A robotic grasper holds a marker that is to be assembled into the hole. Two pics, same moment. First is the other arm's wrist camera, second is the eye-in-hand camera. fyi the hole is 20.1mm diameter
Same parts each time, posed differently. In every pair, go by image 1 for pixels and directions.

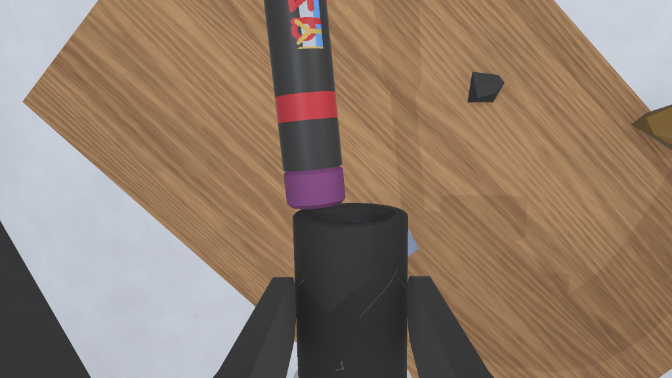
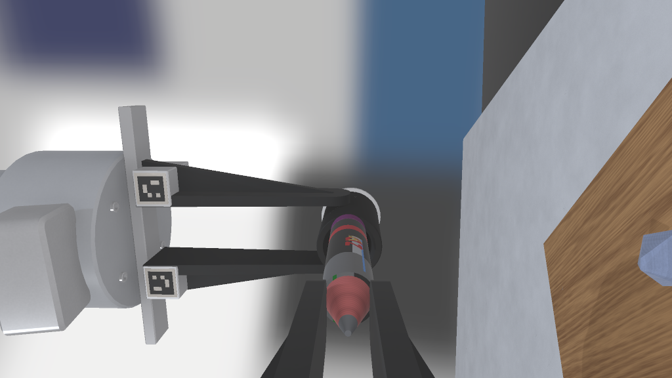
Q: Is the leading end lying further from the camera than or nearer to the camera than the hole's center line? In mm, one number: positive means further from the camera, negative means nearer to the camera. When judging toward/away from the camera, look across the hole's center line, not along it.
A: -0.1
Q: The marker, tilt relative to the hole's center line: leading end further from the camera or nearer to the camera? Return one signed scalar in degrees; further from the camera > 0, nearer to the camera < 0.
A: -1
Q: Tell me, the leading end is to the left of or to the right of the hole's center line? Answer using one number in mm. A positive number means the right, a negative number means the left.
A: -8.5
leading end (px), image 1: (316, 204)
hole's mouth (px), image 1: (350, 213)
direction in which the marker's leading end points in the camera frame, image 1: [0.10, 0.99, 0.13]

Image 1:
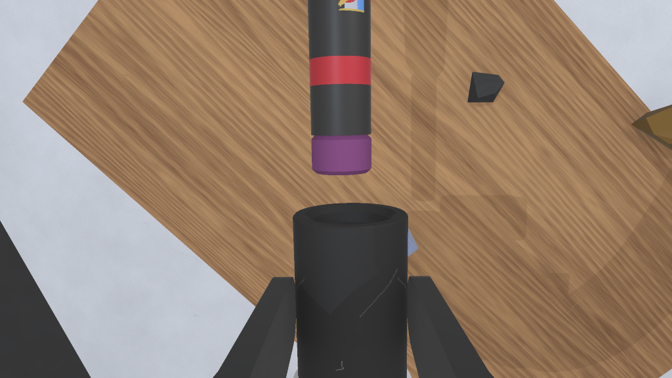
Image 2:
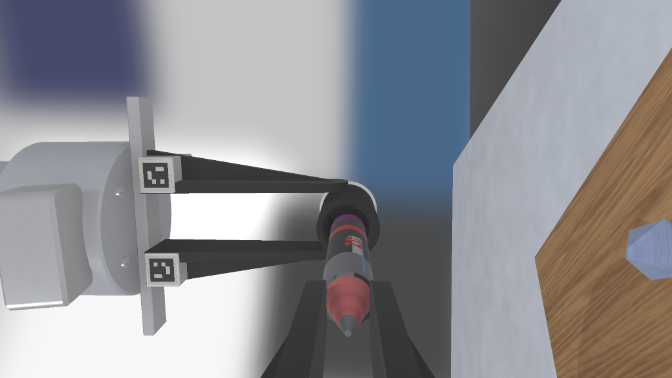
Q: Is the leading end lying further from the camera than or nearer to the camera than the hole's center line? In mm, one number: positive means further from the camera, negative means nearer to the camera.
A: 0.0
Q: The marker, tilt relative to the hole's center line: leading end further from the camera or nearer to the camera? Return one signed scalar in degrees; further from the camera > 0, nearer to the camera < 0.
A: 0
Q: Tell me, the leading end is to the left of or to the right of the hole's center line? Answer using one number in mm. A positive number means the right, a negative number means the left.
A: -2.0
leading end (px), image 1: (341, 172)
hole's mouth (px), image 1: (350, 213)
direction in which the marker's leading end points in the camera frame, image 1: [0.02, 0.99, 0.16]

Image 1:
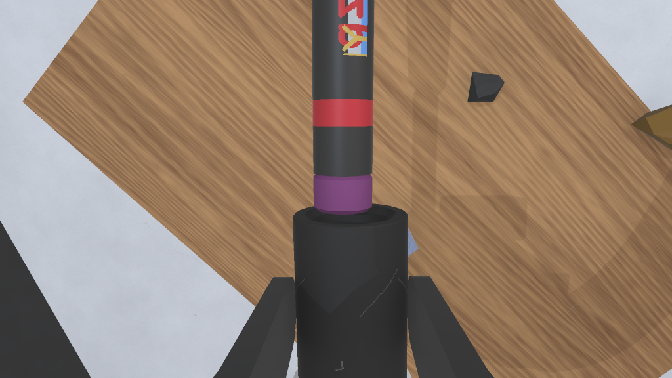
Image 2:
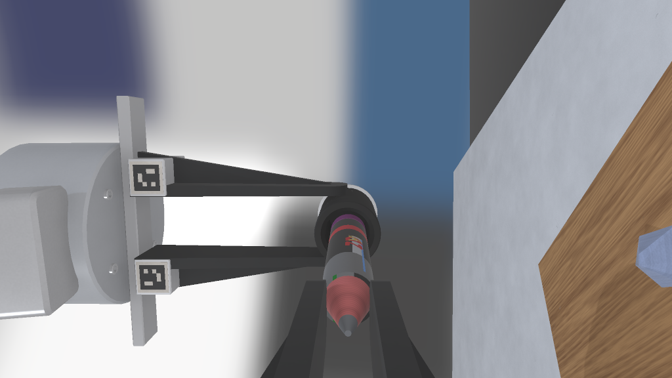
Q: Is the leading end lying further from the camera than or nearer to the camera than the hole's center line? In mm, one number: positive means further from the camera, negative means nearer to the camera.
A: 0.3
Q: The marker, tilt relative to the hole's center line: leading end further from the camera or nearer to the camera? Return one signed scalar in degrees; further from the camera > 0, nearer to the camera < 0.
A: 0
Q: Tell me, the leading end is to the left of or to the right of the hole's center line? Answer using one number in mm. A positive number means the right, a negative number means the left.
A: -1.9
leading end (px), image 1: (342, 209)
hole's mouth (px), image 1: (350, 213)
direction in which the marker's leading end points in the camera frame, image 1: [0.00, 0.99, 0.16]
